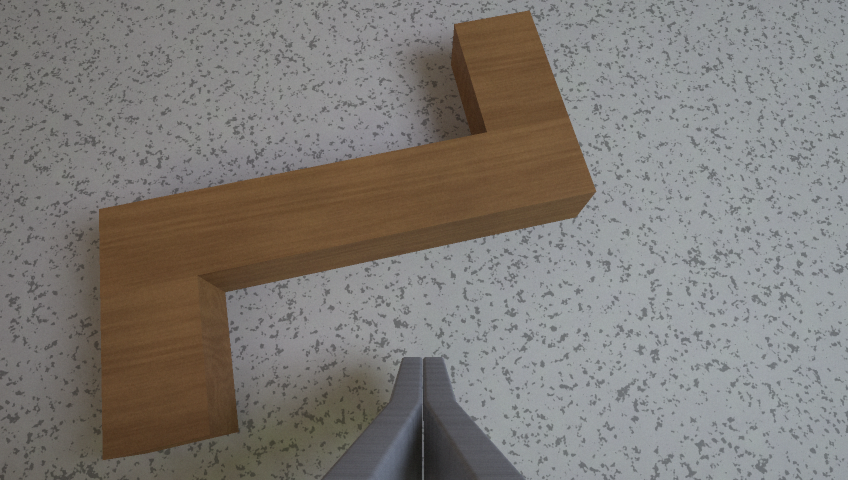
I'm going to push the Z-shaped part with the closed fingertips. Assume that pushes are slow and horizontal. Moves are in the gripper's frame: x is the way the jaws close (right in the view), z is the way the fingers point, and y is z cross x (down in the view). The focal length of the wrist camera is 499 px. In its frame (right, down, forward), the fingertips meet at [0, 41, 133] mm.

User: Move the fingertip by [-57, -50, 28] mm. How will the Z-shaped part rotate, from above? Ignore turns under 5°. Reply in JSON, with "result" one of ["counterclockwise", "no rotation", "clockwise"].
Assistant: {"result": "clockwise"}

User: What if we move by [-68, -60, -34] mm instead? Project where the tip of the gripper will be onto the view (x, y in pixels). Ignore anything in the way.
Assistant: [42, 174]

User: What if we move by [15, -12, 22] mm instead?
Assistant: [471, 323]

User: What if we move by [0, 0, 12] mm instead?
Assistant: [422, 373]

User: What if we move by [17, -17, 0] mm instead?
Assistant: [488, 334]

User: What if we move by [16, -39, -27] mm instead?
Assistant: [503, 276]
